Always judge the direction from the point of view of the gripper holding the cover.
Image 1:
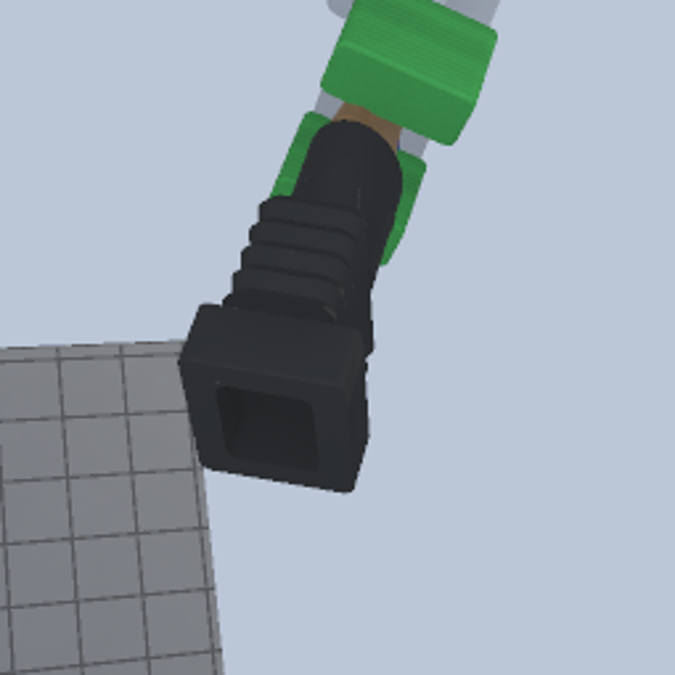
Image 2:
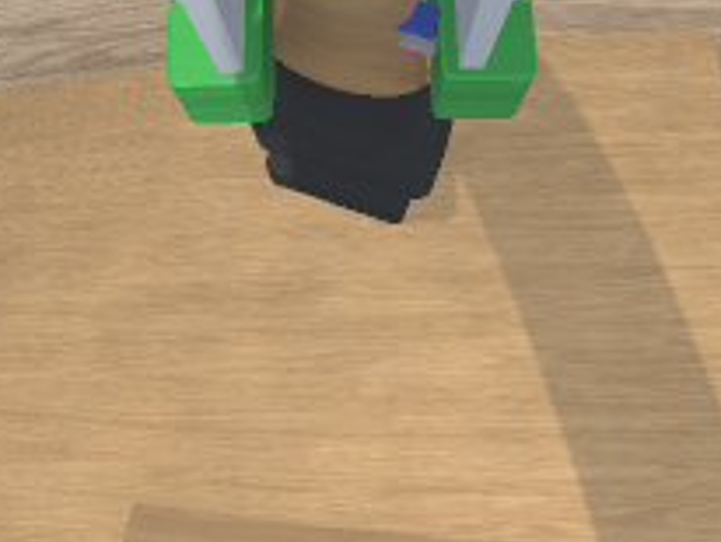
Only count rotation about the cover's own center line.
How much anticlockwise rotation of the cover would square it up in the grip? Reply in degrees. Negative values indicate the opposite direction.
20.1
